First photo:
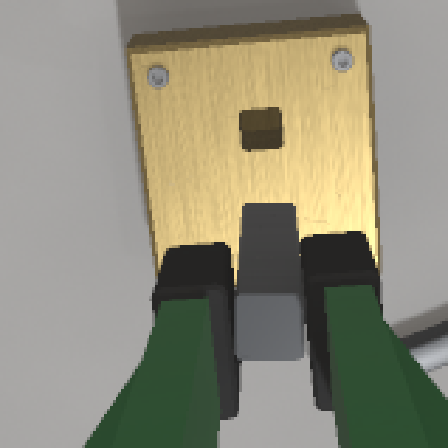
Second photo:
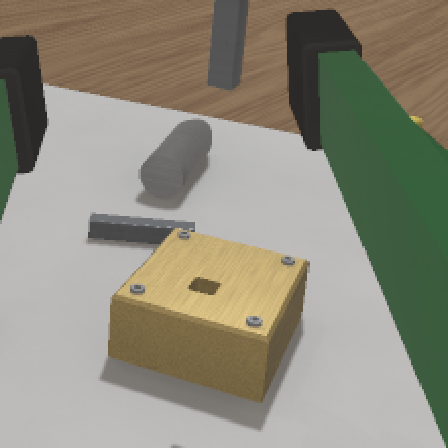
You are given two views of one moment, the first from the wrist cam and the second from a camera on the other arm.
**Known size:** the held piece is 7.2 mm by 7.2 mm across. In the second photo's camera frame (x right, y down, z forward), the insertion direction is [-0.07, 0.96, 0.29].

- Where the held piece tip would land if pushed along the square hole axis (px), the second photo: x=205, y=286
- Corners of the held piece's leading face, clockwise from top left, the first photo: x=242, y=203, x=295, y=203, x=295, y=254, x=242, y=254
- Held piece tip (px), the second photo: x=224, y=83
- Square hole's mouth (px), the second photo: x=204, y=286
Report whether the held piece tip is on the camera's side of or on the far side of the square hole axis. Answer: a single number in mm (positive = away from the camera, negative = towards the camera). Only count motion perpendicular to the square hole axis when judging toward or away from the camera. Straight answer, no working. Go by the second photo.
+0.1
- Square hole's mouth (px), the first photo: x=261, y=129
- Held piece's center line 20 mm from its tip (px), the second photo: x=231, y=10
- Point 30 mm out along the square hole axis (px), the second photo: x=213, y=188
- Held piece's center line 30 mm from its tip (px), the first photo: x=269, y=301
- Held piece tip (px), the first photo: x=268, y=228
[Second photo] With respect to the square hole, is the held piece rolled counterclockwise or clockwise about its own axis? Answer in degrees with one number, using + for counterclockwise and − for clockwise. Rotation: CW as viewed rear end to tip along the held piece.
-5
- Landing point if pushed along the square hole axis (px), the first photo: x=260, y=130
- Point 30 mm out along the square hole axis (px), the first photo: x=265, y=171
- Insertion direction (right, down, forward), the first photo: [-0.03, -0.38, 0.93]
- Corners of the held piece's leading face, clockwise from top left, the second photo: x=205, y=84, x=217, y=77, x=241, y=83, x=231, y=90
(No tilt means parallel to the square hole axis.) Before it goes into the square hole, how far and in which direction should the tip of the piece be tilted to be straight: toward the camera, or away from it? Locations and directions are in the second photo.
3° toward the camera
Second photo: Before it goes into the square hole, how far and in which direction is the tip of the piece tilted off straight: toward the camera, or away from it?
3° away from the camera
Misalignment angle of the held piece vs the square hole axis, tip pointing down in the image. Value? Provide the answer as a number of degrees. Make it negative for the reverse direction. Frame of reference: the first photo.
+3
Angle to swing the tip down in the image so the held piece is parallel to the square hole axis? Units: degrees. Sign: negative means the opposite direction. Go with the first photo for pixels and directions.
-3
